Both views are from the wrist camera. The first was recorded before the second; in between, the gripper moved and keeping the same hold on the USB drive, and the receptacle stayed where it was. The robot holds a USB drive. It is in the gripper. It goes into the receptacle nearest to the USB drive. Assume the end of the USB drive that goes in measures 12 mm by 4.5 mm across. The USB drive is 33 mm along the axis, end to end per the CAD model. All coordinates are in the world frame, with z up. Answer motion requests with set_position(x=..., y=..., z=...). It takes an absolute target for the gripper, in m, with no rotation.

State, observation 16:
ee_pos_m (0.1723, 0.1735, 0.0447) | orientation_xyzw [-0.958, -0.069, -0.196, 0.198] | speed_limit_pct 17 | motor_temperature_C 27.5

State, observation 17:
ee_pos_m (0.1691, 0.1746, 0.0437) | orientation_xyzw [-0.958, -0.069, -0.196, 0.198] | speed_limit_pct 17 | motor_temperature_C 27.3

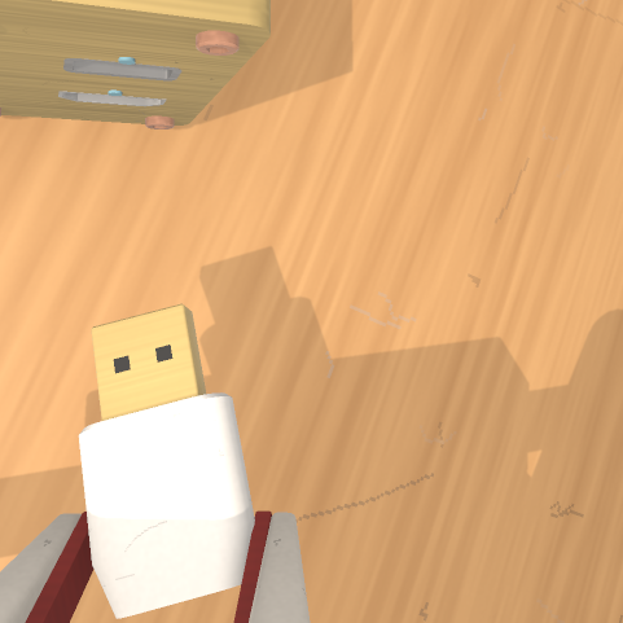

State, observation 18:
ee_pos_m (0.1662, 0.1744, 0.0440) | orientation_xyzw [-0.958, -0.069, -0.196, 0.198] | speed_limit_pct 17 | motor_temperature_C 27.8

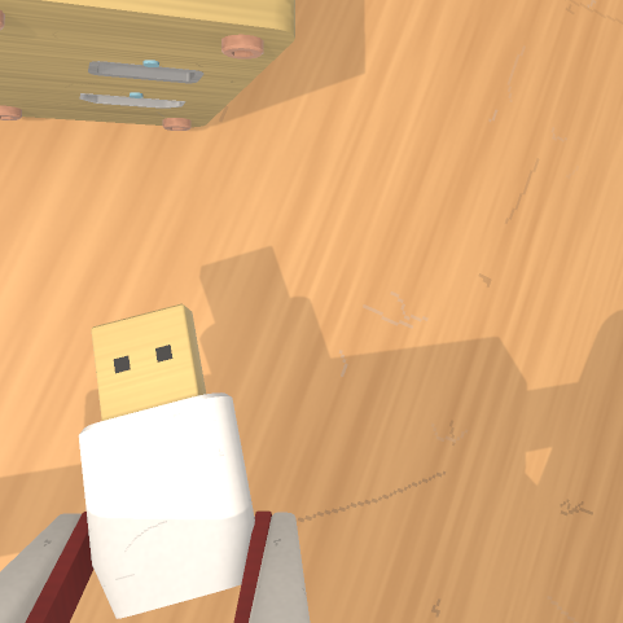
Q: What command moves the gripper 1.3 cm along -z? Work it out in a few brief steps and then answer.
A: Now at (0.1662, 0.1744, 0.0440)
Move by (0.0000, 0.0000, -0.0130)
x: 0.1662 + 0.0000 = 0.1662
y: 0.1744 + 0.0000 = 0.1744
z: 0.0440 - 0.0130 = 0.0310
So: set_position(x=0.1662, y=0.1744, z=0.0310)
